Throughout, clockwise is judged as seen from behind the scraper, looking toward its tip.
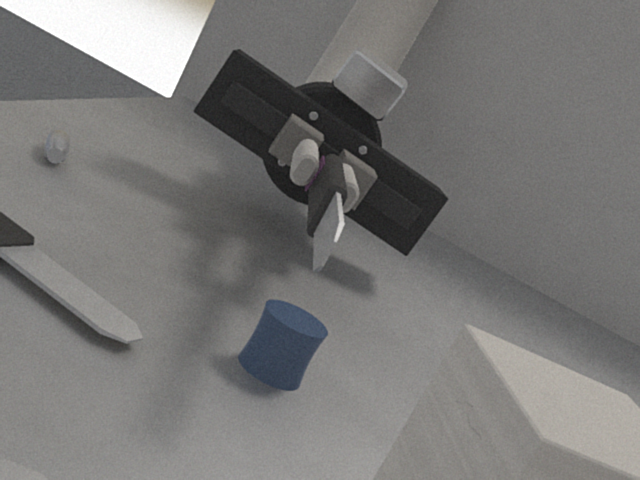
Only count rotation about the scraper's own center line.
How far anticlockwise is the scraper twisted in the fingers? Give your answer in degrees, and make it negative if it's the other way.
-7
